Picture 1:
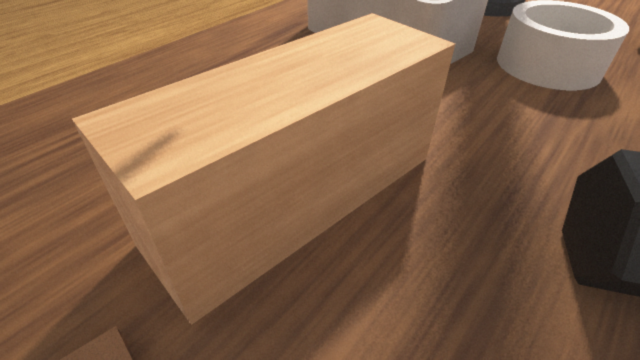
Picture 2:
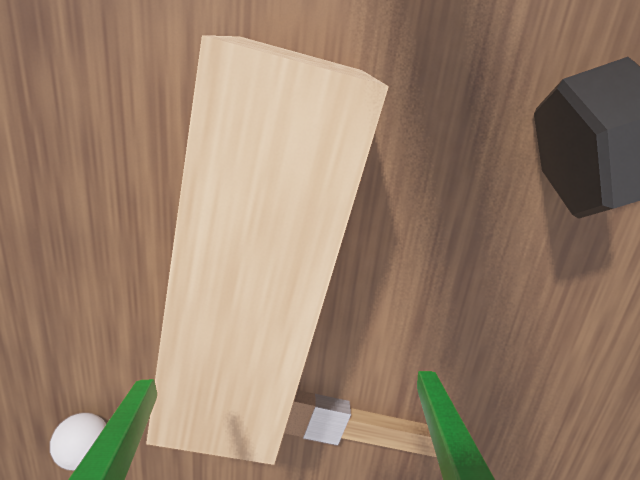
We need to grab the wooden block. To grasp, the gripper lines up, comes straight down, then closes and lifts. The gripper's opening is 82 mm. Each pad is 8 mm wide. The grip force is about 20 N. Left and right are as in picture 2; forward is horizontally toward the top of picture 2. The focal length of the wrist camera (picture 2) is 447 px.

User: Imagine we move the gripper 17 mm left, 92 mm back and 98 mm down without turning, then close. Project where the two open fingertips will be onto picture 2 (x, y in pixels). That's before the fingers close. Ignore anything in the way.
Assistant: (201, 391) and (339, 387)

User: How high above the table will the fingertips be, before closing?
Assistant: 42 mm

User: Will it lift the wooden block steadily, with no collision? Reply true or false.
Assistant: false

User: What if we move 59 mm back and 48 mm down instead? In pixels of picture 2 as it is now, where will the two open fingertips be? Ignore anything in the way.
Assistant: (207, 412) and (383, 406)

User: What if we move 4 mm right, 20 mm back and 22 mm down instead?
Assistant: (193, 386) and (410, 379)

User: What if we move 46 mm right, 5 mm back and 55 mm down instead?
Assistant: (304, 304) and (493, 299)

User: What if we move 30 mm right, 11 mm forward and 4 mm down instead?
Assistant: (252, 351) and (514, 343)
